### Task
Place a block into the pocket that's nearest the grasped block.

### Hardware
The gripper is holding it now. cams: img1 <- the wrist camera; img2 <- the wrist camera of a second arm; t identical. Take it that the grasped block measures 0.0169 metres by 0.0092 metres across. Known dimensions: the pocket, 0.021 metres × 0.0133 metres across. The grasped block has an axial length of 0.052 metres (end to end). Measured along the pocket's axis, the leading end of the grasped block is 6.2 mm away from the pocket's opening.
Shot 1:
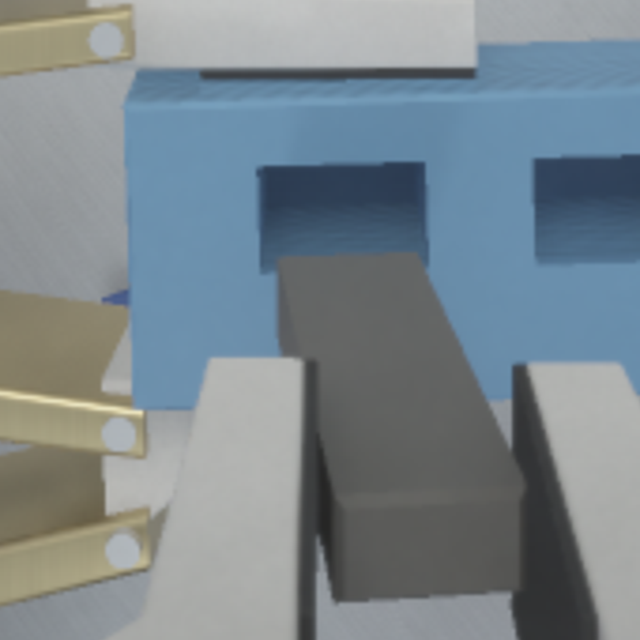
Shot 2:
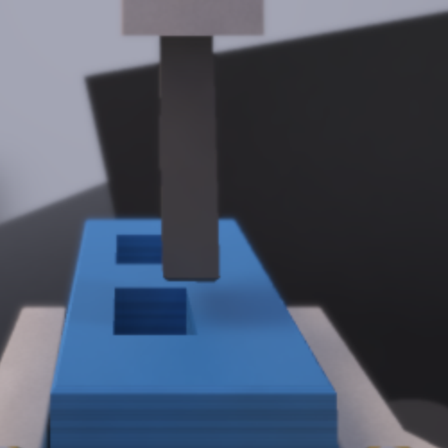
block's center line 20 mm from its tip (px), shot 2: [186, 151]
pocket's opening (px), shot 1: [342, 217]
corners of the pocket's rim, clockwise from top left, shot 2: [114, 287], [186, 287], [197, 335], [112, 335]
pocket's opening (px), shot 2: [152, 309]
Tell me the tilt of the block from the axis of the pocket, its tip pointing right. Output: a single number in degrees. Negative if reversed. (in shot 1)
-7
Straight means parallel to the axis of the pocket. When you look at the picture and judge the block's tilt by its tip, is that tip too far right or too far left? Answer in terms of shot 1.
The tip is too far left.
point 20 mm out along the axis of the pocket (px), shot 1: [346, 287]
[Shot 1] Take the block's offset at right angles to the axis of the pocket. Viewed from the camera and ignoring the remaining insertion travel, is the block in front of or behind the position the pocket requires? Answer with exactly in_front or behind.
behind
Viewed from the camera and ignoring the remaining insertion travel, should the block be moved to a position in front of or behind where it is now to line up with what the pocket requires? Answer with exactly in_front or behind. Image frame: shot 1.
in_front
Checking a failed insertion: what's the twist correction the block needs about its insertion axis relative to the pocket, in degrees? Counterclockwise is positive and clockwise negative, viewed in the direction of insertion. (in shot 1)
2°
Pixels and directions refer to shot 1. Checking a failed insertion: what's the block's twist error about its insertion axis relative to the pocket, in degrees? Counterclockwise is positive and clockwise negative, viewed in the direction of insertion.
-2°
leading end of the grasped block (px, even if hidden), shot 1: [346, 290]
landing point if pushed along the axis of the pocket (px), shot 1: [345, 268]
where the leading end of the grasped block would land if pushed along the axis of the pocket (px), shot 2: [189, 309]
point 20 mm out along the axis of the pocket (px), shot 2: [152, 189]
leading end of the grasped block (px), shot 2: [189, 271]
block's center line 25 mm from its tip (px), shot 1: [380, 393]
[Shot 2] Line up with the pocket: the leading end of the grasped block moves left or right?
left
